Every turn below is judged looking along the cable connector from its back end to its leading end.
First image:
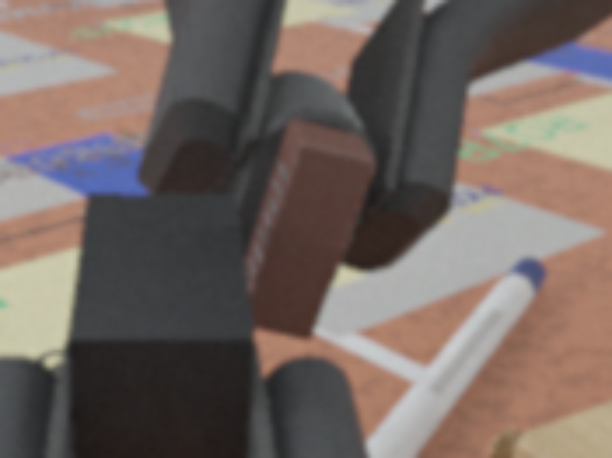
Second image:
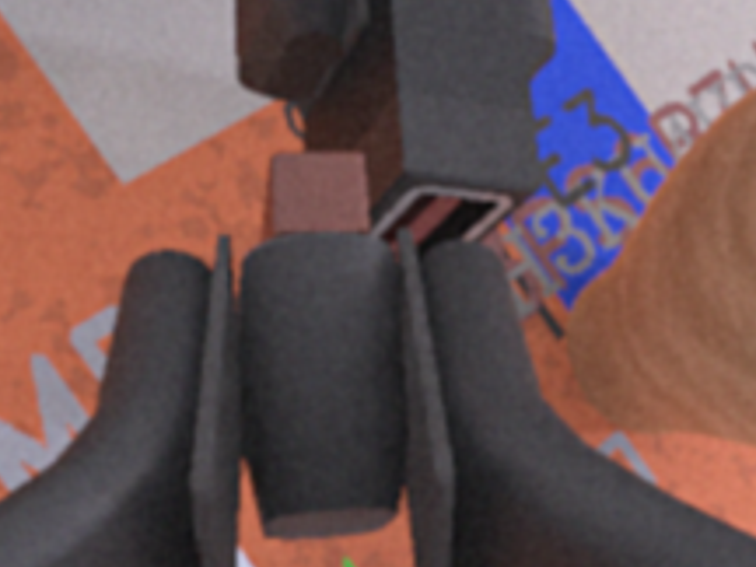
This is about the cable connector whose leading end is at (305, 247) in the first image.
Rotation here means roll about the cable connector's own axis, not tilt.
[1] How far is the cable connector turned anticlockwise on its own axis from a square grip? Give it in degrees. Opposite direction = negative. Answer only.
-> -6
